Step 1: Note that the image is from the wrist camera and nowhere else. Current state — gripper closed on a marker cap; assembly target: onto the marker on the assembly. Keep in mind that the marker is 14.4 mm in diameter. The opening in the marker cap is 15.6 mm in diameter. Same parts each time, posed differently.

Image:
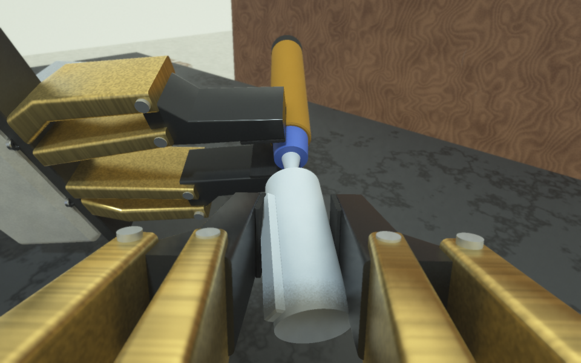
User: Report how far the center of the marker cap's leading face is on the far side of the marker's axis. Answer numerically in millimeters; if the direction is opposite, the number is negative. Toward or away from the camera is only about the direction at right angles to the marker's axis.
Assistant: -2.1

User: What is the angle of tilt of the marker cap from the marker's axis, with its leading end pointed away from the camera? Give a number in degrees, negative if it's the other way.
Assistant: 5

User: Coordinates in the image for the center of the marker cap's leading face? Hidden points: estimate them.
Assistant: (292, 187)

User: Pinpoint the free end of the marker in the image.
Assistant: (291, 172)

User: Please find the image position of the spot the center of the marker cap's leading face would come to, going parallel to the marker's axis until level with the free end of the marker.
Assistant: (291, 168)

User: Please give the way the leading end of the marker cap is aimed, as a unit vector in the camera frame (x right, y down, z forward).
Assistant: [-0.10, -0.68, 0.73]

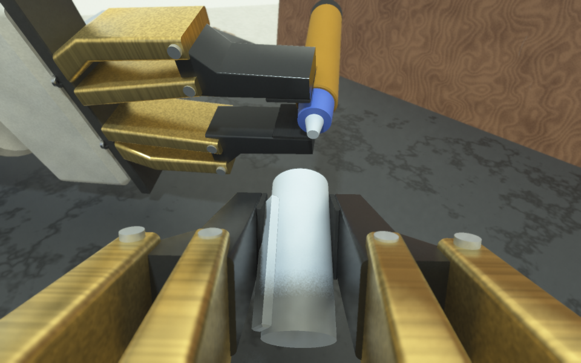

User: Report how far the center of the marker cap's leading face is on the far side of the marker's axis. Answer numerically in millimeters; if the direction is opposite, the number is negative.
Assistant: 4.2

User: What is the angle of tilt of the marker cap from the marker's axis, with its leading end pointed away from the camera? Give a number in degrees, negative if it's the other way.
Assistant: 0

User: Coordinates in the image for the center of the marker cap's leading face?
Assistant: (300, 185)

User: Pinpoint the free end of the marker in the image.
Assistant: (312, 134)

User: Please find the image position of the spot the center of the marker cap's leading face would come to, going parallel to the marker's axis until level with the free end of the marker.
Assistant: (305, 142)

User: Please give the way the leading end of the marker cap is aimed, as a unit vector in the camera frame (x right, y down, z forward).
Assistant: [0.03, -0.79, 0.61]

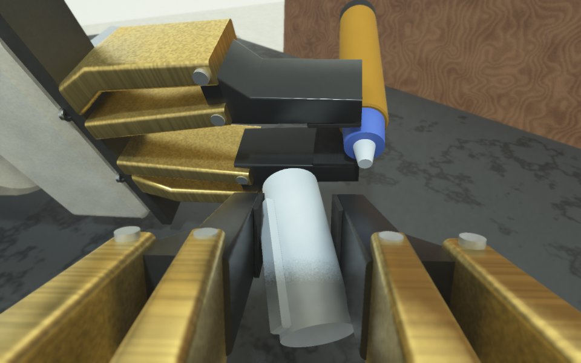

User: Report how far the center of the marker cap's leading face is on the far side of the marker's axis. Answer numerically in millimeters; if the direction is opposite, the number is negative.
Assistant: 10.3

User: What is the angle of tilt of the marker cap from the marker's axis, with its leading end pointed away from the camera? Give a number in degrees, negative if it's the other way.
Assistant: 2

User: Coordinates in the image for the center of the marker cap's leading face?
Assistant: (289, 186)

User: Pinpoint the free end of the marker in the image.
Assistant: (365, 163)

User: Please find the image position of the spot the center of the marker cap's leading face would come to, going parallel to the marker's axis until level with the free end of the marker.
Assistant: (290, 180)

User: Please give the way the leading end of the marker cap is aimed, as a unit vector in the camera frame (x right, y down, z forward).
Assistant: [-0.15, -0.76, 0.64]

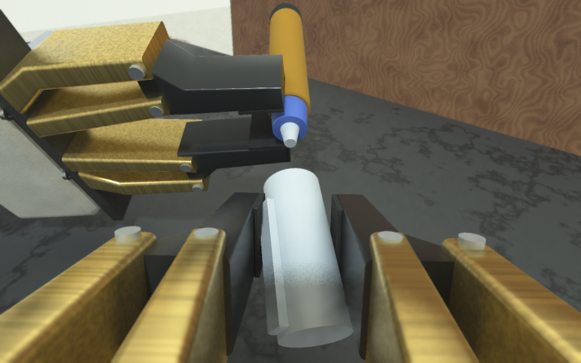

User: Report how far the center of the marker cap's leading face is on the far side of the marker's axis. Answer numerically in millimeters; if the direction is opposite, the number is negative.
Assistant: 3.6

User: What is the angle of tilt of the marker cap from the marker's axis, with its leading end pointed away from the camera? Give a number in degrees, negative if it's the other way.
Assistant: 1

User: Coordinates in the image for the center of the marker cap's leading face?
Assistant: (291, 186)

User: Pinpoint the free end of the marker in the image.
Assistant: (290, 143)

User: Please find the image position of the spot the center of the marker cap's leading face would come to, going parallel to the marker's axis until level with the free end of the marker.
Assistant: (289, 150)

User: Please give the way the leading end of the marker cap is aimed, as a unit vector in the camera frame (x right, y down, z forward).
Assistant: [-0.13, -0.77, 0.63]

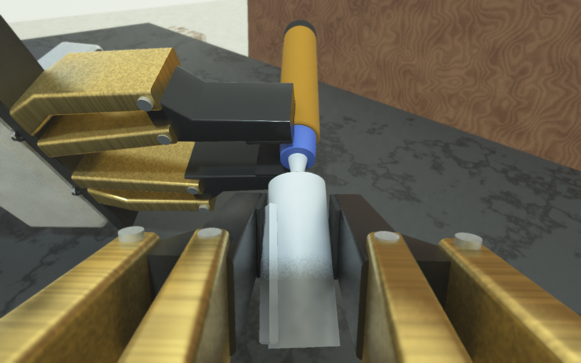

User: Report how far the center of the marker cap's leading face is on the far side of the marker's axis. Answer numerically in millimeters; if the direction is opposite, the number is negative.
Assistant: -4.6

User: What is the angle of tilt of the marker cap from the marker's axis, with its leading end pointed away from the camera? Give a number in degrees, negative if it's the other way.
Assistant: -10

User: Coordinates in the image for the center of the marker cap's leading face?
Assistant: (296, 185)

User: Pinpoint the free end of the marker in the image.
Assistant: (297, 175)

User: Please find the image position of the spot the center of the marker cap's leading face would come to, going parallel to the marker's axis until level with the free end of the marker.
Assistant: (297, 166)

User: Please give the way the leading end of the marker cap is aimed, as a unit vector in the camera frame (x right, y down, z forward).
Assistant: [-0.03, -0.89, 0.46]

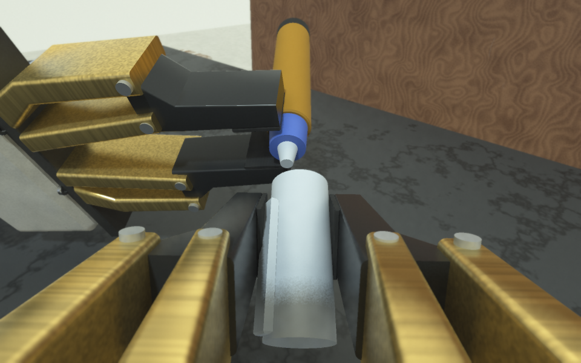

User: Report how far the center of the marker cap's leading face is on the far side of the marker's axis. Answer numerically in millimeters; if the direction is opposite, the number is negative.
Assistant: 4.1

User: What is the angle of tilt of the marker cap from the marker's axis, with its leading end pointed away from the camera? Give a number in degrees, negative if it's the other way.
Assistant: -6

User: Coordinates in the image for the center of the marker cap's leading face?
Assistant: (299, 185)

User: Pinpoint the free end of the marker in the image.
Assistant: (286, 163)

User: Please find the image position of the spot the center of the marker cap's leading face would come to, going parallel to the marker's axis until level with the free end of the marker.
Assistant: (299, 172)

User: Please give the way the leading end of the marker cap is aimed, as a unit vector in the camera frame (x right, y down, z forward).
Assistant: [0.02, -0.83, 0.56]
